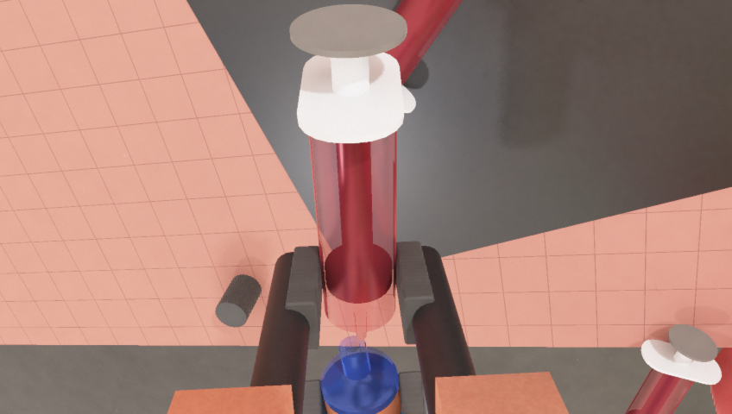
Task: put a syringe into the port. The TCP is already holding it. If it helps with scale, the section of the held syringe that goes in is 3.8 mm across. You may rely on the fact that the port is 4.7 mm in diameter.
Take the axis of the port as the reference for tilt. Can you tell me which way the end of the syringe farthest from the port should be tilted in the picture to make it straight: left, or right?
Left
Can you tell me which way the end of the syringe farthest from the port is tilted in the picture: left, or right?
Right
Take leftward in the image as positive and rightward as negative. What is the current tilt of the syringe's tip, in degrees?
6°
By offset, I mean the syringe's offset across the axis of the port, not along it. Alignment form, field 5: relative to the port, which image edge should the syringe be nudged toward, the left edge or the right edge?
Left edge
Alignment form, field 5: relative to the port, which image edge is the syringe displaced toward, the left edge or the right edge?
Right edge
